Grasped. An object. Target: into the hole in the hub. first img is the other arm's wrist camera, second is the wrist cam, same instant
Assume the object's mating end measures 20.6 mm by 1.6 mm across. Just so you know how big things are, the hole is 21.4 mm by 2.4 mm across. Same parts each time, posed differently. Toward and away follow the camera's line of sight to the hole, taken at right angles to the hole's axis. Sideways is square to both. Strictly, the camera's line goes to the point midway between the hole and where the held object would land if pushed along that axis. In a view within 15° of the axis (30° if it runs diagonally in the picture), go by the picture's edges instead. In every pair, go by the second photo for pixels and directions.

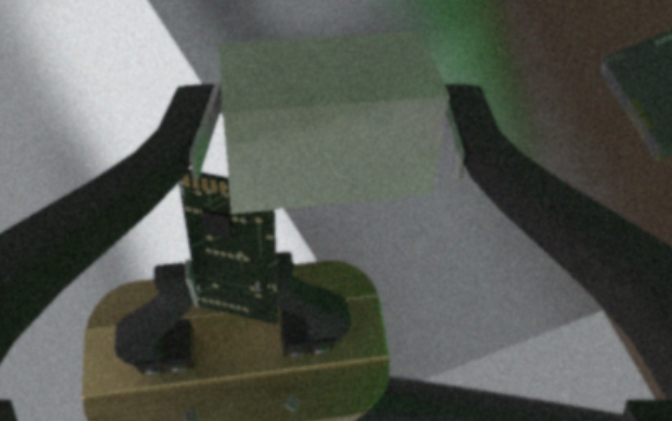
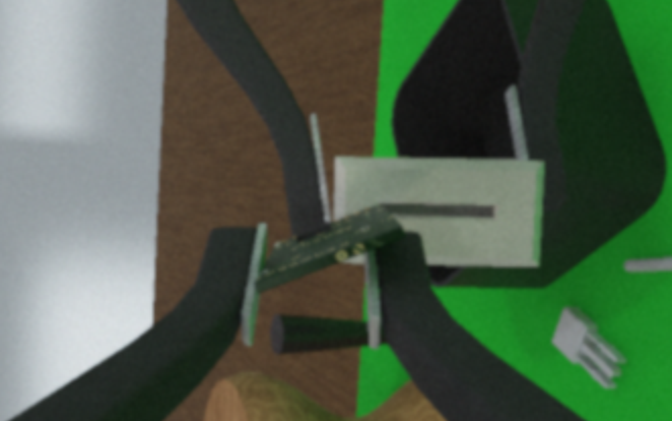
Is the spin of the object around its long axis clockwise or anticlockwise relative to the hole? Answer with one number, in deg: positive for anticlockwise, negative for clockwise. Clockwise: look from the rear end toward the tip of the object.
22
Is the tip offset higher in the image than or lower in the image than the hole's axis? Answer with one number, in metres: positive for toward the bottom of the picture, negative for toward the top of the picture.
0.003

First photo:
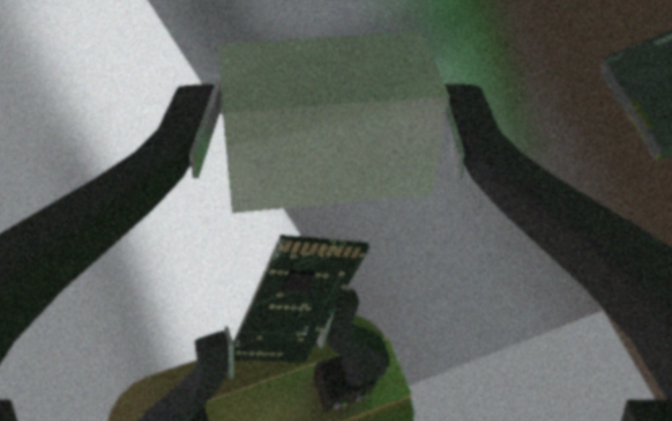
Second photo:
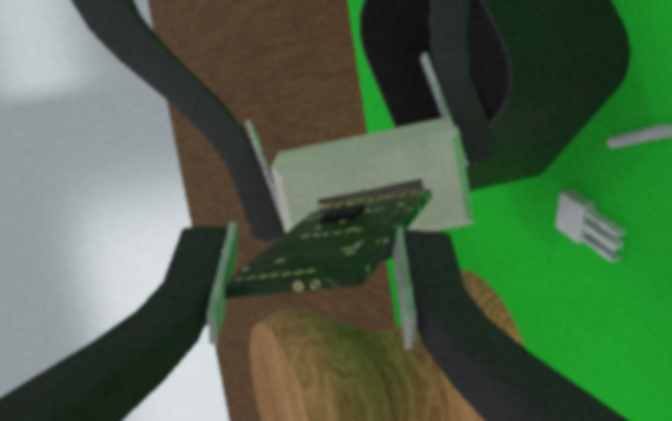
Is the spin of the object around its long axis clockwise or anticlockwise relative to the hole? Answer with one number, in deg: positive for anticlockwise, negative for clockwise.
0
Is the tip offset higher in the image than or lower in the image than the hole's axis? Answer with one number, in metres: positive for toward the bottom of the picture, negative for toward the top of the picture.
-0.002

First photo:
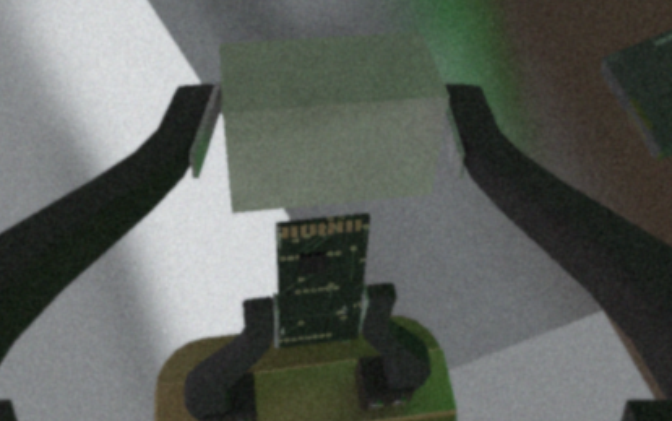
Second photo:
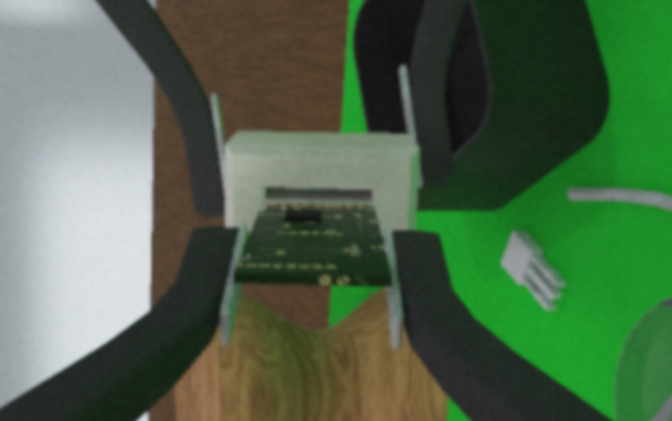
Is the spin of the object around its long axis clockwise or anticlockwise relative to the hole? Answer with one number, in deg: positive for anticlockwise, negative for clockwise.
0
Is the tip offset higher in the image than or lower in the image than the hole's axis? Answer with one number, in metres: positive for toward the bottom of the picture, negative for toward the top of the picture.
0.000

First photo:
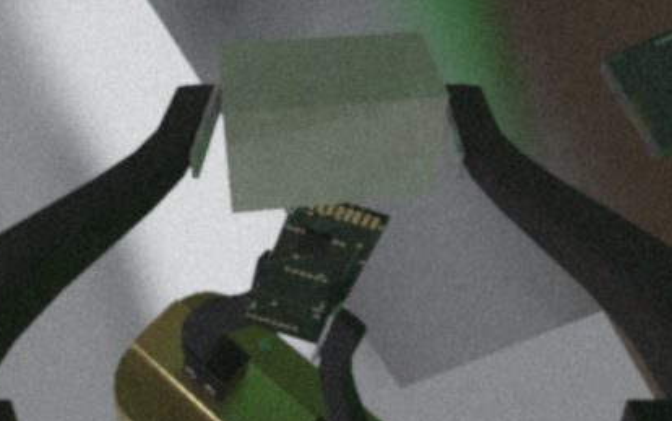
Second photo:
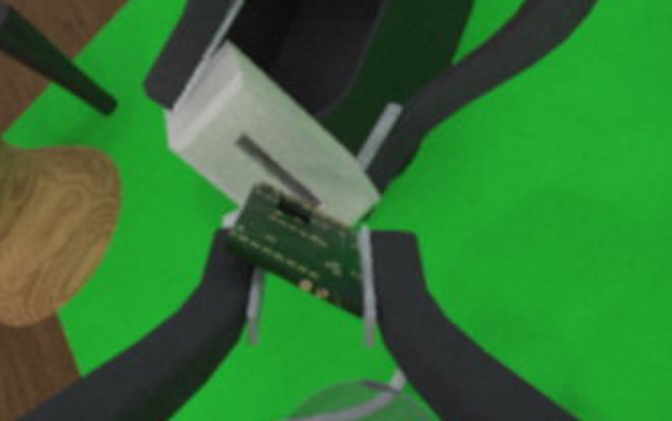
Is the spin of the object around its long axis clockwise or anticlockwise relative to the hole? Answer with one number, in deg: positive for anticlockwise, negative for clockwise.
16
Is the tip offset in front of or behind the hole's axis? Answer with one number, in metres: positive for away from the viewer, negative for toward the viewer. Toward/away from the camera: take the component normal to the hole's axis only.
0.004

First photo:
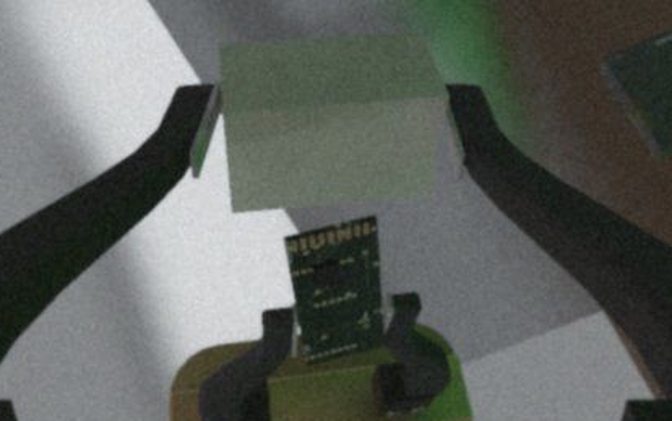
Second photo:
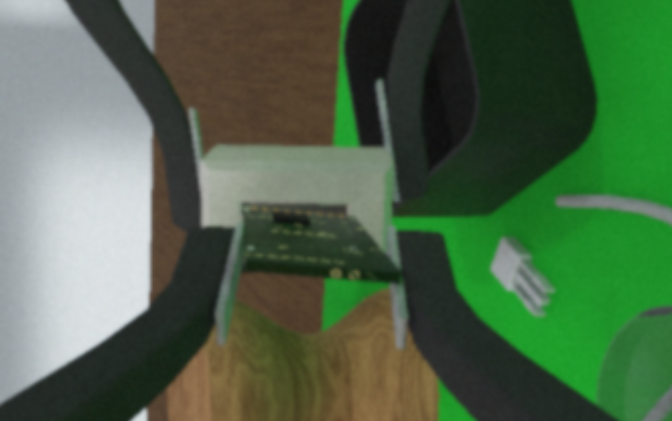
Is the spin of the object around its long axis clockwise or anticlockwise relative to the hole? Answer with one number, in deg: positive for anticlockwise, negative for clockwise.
-5
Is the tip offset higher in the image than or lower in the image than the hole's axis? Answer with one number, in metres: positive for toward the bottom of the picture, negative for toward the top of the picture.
-0.002

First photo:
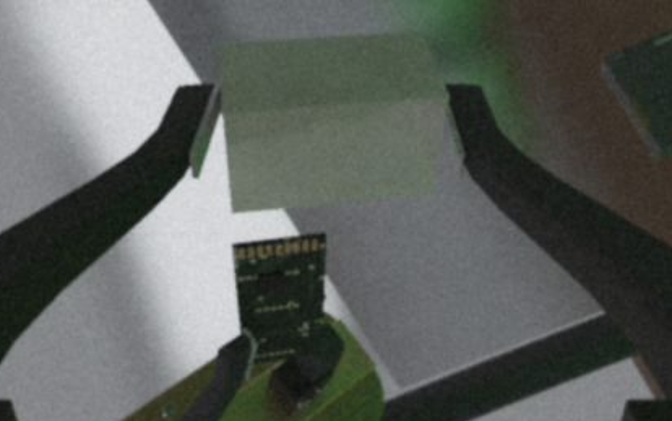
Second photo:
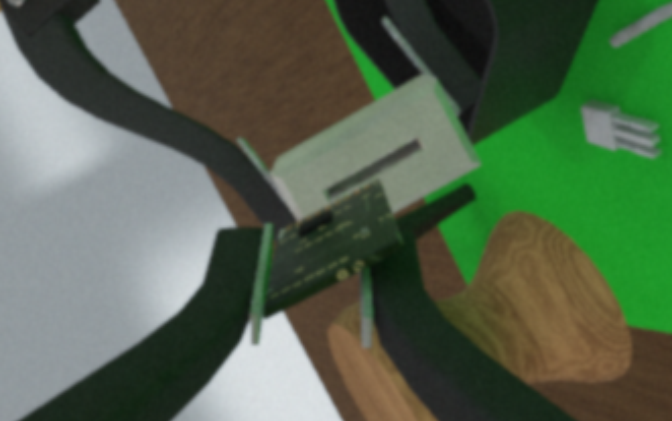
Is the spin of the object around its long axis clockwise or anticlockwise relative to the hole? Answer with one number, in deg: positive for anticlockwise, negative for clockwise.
-1
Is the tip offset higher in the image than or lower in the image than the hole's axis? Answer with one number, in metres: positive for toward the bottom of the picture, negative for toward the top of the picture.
0.004
